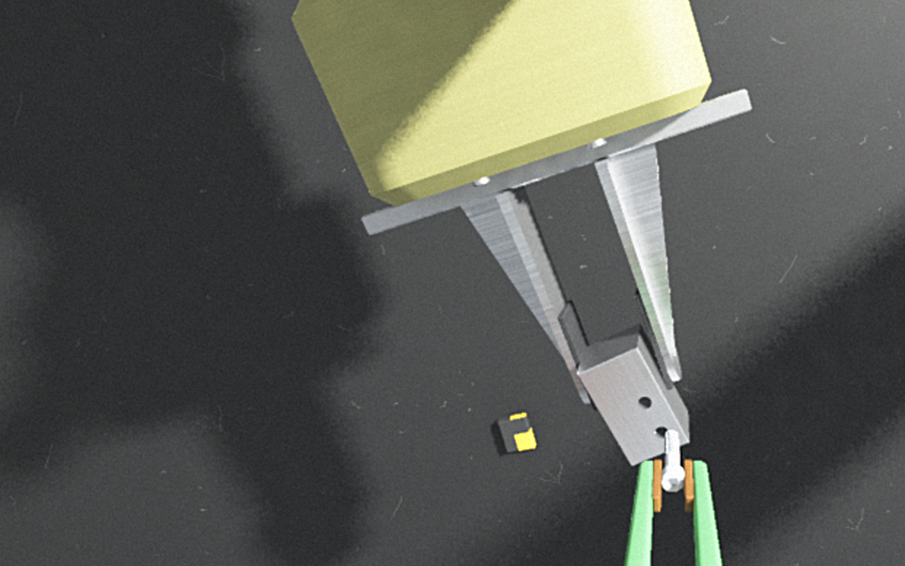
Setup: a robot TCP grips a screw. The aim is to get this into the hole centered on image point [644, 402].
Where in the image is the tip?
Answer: (671, 436)
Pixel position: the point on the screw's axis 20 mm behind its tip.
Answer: (672, 475)
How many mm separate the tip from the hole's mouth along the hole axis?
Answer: 15.6 mm
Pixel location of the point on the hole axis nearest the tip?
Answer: (642, 428)
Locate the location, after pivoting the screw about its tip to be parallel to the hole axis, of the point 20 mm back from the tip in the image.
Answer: (671, 475)
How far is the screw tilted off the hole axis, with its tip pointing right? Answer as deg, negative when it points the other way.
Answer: -1
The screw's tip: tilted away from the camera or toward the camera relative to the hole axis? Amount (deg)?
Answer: 0°
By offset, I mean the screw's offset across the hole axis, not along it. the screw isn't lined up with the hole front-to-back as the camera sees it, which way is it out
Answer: back, away from the camera
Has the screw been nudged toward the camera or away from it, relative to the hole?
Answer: Away from it
